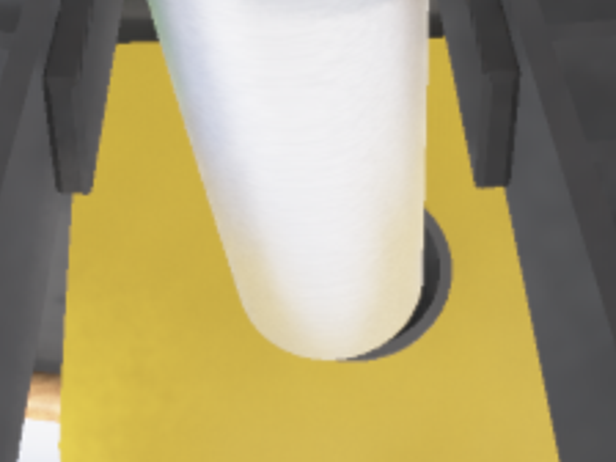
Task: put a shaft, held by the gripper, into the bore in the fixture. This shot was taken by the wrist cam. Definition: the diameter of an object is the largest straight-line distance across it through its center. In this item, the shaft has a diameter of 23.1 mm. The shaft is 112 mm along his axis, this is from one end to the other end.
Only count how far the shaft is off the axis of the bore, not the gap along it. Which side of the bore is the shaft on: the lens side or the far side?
the lens side
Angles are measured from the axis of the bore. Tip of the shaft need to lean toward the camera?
No
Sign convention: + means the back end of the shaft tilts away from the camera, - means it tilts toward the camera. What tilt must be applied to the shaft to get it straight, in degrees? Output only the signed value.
-3
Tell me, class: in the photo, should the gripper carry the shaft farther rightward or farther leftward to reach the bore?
It should carry it farther rightward.
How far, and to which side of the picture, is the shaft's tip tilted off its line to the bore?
4° to the right
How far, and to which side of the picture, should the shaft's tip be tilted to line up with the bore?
4° to the left
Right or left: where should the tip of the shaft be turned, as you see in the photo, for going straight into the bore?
left
